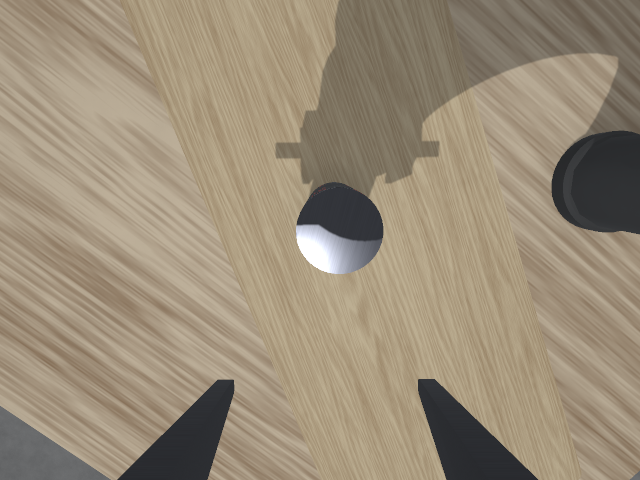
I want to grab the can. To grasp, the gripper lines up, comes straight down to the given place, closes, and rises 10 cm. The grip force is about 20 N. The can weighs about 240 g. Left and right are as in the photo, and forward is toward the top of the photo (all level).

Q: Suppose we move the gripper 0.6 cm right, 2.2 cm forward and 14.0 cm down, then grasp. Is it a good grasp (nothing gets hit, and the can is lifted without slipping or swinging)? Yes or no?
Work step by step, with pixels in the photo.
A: Open fingertips: [288, 244] and [378, 244]
Their height above the table: 10.1 cm
Way in: clear.
The fingers overlap it by 3.3 cm from their tips.
Width at the pads: 5.1 cm
Once gripped, the pads press on it about 10° from head-on.
Weight: about 240 g
Center of mass: [336, 218], 1.4 cm horizontally from the middle of where it's gripped
The pads can hold that.
Answer: Yes

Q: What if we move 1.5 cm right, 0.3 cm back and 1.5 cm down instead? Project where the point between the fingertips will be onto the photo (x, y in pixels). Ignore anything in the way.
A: [363, 369]

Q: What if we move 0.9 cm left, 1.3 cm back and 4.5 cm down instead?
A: [305, 356]
